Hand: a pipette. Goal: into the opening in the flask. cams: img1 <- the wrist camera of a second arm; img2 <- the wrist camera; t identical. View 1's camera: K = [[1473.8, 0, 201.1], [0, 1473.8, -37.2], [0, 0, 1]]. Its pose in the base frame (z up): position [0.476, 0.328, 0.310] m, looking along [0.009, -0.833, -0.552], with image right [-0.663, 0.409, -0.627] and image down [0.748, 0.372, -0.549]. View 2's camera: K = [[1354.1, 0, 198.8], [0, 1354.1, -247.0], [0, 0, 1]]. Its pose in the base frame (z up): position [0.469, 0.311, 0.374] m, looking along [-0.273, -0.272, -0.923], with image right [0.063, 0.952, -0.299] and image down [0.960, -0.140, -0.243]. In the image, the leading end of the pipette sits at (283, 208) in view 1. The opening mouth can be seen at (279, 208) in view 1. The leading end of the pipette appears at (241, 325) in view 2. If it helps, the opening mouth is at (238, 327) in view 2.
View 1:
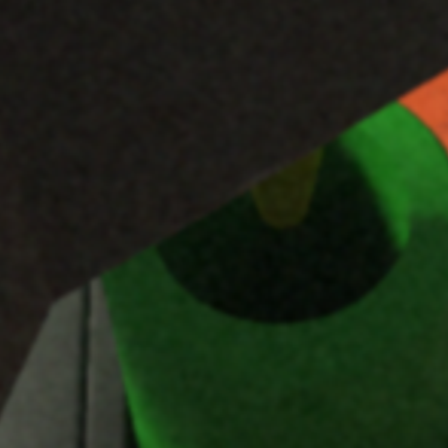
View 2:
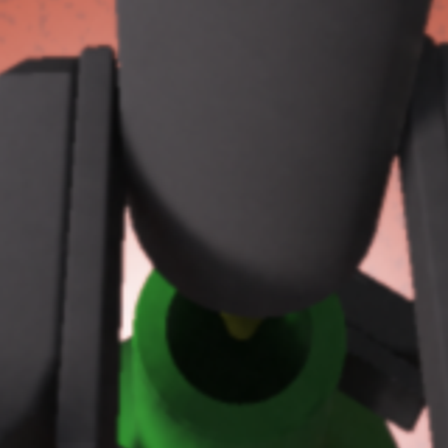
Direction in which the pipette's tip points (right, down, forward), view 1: [0.08, 0.69, 0.72]
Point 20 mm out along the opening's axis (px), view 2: (251, 209)
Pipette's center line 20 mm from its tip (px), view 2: (251, 208)
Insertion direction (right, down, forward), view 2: [-0.02, 0.70, 0.72]
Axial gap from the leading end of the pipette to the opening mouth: 0.2 mm
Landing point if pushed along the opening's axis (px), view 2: (241, 326)
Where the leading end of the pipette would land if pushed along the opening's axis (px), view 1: (283, 210)
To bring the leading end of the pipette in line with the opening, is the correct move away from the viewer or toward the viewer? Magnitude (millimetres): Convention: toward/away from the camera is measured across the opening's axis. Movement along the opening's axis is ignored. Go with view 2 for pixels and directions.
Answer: 0.1 mm toward
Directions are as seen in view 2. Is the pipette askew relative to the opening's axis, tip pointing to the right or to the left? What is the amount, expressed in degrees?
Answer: 0 deg
